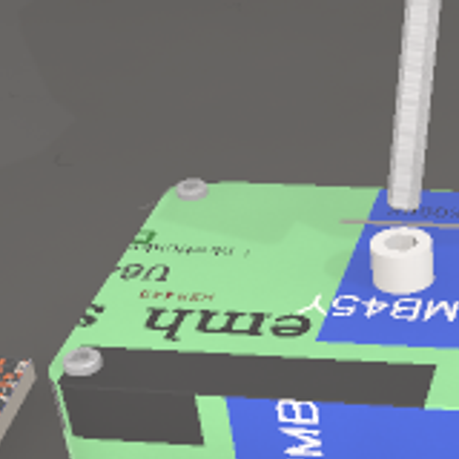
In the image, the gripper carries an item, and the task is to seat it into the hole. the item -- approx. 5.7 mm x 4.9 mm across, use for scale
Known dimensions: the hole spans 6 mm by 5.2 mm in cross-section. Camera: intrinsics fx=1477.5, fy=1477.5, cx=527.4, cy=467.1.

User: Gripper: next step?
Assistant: Tilt the item's top 10.0° left and 15.3° to the near side, pivoting on its bottom. Twist it 2.5° counterclockwise, as seen from its top. Move the item 1 mm left and 10 mm to the near side. Then slide it straight in.
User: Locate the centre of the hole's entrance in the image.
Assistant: (400, 242)
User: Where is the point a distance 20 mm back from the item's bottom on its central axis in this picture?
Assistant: (414, 87)
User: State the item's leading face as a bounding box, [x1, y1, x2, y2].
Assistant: [387, 203, 418, 211]
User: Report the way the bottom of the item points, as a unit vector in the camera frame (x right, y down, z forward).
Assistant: [-0.13, 0.92, 0.37]
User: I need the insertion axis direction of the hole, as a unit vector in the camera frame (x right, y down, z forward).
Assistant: [0.02, 0.79, 0.62]
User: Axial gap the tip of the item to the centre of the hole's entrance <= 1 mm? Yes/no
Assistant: Yes
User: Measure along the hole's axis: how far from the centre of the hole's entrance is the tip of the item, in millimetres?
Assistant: 1 mm
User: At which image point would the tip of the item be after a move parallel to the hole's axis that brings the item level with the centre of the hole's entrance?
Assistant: (403, 211)
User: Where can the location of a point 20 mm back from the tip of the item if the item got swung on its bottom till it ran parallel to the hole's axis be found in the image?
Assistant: (394, 96)
